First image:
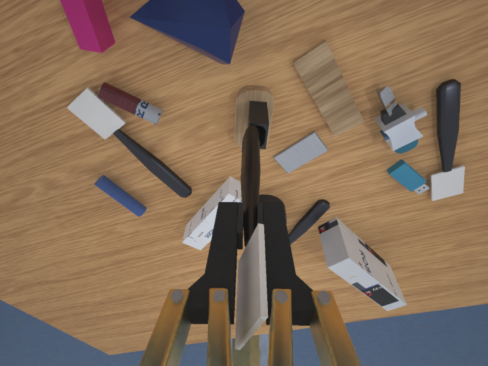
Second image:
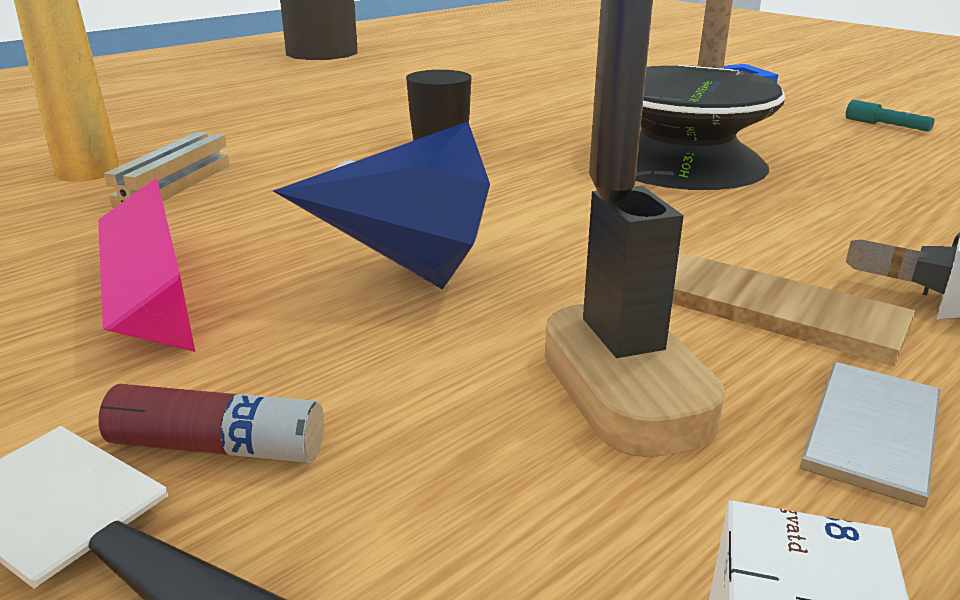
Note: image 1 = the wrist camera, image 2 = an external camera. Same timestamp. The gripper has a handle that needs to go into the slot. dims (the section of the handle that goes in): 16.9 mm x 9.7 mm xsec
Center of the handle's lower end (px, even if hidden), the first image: (250, 133)
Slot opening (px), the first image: (257, 136)
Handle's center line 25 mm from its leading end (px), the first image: (250, 153)
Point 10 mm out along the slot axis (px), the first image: (258, 143)
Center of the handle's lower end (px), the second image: (610, 193)
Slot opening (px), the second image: (636, 202)
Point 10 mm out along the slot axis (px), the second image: (640, 164)
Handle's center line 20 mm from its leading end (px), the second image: (616, 114)
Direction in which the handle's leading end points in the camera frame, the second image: [0.00, 0.88, 0.48]
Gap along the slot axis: 1.8 mm
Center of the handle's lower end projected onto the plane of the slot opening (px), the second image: (609, 200)
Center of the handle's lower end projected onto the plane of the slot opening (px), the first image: (250, 132)
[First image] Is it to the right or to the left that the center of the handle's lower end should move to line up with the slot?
Right
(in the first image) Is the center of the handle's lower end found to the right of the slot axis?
No
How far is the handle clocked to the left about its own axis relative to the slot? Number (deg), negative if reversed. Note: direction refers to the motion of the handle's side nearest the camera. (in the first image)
-13
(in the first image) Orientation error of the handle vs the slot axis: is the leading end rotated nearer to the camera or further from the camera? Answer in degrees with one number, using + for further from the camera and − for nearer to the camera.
0
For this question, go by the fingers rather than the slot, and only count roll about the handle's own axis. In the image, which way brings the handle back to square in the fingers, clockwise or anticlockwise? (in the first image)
anticlockwise
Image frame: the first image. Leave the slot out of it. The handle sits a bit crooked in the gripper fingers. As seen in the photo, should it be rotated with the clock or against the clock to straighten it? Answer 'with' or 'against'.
against
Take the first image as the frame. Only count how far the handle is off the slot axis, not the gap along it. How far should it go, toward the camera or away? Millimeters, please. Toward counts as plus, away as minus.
-3.9 mm
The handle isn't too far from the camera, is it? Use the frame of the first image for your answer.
No, it isn't.
